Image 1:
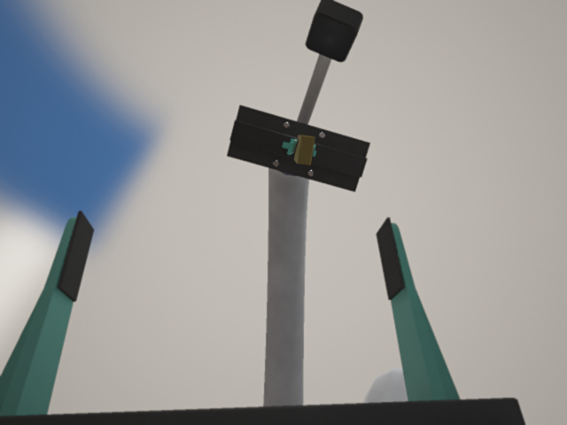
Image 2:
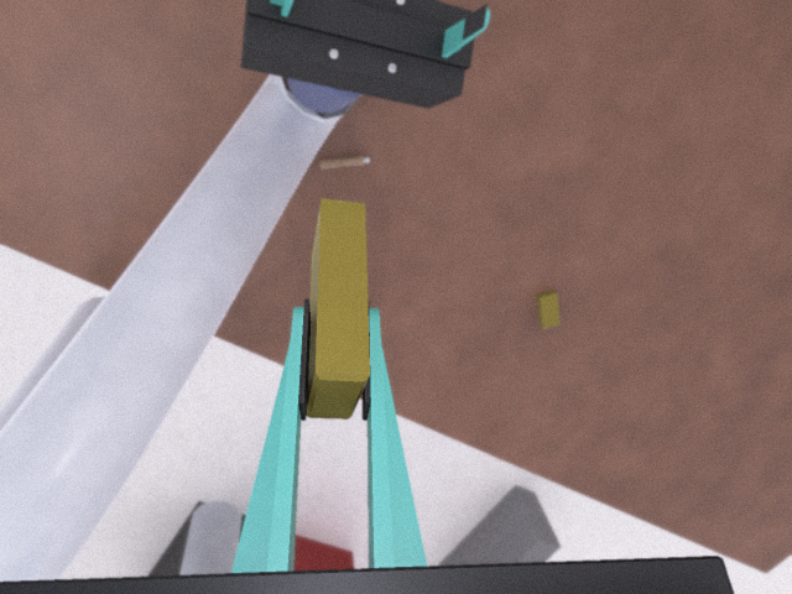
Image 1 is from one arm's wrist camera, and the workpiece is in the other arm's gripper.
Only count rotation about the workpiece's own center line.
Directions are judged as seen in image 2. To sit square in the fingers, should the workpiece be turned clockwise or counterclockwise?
counterclockwise
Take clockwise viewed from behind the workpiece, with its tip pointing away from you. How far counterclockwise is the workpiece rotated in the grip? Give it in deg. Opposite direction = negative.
-7
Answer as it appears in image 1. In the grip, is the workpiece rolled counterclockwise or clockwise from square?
counterclockwise
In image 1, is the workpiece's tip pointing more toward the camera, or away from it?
toward
